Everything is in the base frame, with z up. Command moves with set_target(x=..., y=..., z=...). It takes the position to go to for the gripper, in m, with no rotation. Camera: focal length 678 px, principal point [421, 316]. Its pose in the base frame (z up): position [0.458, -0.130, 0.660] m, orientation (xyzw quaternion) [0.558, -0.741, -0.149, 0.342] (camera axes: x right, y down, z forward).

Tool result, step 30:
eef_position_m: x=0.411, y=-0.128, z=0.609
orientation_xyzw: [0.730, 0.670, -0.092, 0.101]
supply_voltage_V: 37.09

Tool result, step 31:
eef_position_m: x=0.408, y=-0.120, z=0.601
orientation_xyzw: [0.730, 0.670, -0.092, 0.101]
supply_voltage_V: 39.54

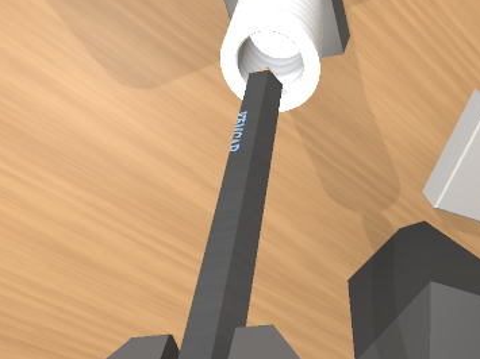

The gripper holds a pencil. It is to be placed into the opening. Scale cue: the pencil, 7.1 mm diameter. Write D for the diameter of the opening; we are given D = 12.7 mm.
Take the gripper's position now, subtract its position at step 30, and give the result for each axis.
x=-0.003, y=0.008, z=-0.008

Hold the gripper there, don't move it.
set_target(x=0.408, y=-0.120, z=0.601)

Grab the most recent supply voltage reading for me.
39.54 V

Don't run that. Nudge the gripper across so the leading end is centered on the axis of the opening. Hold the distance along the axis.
set_target(x=0.408, y=-0.121, z=0.601)
